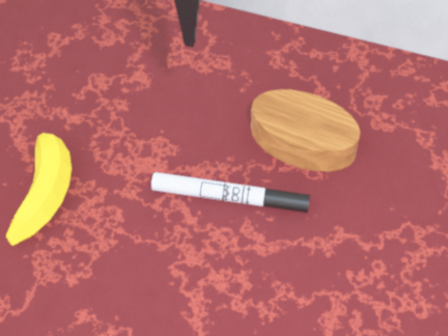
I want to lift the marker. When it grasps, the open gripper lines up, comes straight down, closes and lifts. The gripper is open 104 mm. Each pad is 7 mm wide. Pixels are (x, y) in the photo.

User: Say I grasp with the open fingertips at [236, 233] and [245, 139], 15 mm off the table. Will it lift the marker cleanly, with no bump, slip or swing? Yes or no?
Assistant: No
